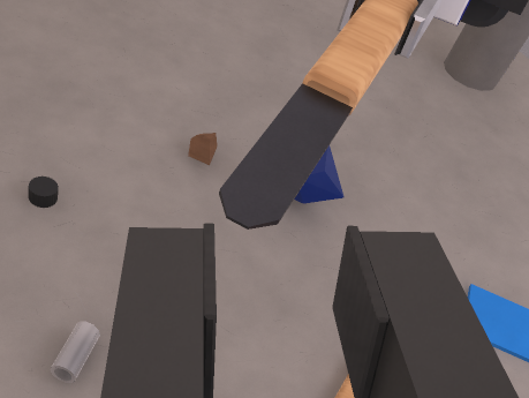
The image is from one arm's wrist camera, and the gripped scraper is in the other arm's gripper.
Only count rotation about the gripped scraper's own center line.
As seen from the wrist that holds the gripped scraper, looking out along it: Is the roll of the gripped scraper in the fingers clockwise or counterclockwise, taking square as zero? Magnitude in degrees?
counterclockwise, 3.2°
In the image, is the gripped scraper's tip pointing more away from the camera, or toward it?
toward
